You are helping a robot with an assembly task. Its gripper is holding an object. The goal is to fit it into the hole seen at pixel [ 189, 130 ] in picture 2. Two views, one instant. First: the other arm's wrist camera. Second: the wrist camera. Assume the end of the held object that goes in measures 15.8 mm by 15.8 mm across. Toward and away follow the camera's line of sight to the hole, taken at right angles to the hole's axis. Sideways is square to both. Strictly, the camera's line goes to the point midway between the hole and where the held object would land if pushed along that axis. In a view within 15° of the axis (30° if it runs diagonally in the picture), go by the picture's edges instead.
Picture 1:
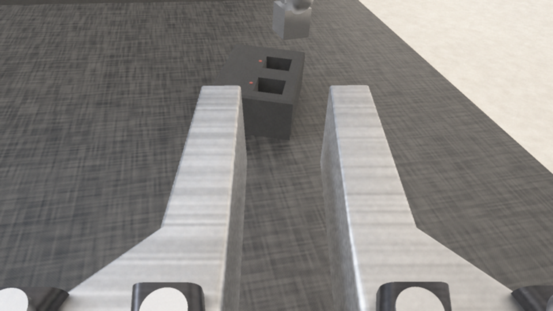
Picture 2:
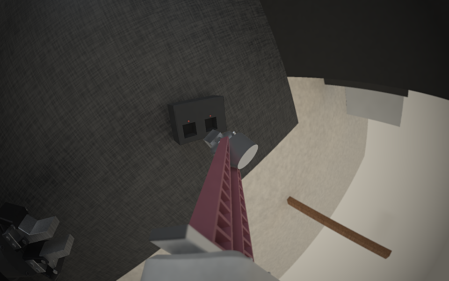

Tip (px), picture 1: (290, 33)
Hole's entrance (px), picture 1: (269, 85)
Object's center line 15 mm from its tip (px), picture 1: (292, 7)
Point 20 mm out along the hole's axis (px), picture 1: (271, 54)
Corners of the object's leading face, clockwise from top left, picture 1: (273, 30), (296, 27), (307, 37), (283, 40)
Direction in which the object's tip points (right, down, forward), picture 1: [-0.06, 0.78, 0.62]
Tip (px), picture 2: (211, 138)
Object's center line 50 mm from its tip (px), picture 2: (239, 152)
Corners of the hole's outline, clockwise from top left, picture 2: (182, 125), (195, 121), (197, 134), (184, 138)
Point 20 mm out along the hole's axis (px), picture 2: (196, 133)
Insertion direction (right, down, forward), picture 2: [-0.55, -0.25, 0.80]
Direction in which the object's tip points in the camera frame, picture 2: [-0.55, -0.25, 0.80]
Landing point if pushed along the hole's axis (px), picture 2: (200, 133)
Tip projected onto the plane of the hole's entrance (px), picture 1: (286, 76)
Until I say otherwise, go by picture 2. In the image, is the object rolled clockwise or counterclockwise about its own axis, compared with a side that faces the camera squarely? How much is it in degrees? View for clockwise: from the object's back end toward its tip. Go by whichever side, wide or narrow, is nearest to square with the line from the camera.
Clockwise, 20°
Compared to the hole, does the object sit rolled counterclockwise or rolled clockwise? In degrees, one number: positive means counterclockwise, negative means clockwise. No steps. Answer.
32
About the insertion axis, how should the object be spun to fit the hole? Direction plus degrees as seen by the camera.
CW 32°
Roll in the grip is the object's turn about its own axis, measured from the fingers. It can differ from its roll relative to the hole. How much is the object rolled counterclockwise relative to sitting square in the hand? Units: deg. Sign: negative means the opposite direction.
8
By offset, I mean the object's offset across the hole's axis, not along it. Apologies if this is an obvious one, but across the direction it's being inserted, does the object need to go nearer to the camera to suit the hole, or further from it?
nearer
